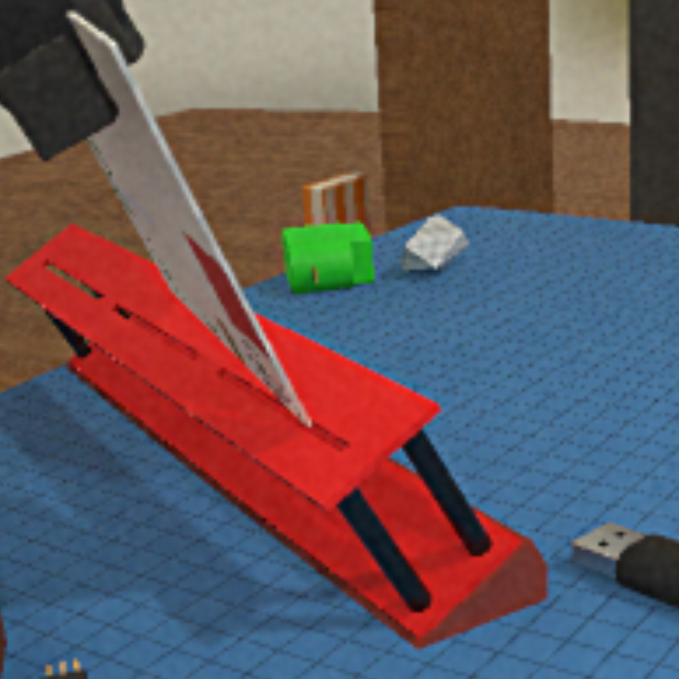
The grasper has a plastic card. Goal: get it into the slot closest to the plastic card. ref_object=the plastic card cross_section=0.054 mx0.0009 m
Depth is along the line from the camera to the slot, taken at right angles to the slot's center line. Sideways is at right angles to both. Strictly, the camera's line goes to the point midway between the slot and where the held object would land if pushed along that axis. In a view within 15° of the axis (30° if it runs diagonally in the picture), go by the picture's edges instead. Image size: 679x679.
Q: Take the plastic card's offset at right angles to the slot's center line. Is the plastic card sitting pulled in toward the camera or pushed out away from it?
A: Pushed out away from the camera, 10.1 mm.
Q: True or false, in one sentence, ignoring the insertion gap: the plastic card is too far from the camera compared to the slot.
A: True, it is too far from the camera.
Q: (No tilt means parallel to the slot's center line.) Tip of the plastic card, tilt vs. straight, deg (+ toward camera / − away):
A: -16.9°
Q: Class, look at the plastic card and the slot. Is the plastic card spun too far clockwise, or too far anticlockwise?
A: clockwise
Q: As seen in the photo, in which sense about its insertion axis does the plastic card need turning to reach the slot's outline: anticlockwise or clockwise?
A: anticlockwise
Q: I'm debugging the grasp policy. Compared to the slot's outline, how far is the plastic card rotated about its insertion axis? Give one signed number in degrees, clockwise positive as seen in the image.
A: 3.8°
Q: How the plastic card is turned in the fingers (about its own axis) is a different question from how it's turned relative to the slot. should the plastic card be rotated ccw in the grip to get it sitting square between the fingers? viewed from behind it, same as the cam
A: no
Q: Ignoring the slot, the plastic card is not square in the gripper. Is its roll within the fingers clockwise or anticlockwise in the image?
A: Anticlockwise
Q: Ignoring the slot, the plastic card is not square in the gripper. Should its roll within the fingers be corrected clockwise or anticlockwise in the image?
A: Clockwise
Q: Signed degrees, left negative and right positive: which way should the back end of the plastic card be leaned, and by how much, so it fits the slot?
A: -3.8°
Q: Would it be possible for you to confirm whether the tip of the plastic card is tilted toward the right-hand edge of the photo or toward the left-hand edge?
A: It is tilted toward the left-hand edge.
